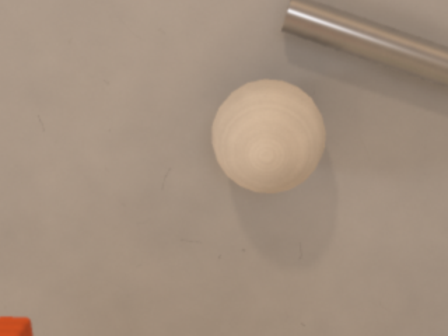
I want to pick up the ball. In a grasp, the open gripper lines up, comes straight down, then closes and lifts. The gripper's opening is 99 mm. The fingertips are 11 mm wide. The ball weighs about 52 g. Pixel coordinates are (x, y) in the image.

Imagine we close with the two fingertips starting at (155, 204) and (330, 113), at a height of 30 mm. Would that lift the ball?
Yes
